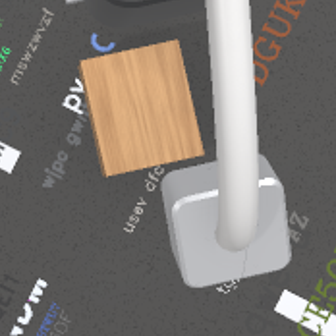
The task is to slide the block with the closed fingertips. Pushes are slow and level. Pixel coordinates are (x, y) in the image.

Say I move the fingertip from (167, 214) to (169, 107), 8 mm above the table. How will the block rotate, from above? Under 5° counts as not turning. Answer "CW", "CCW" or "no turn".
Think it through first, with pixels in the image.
In the image, it goes mostly up.
The center of mass is at (139, 109).
The push's line passes right of the center of mass.
Pushing up, right of the center of mass, turns it counterclockwise.
Answer: CCW
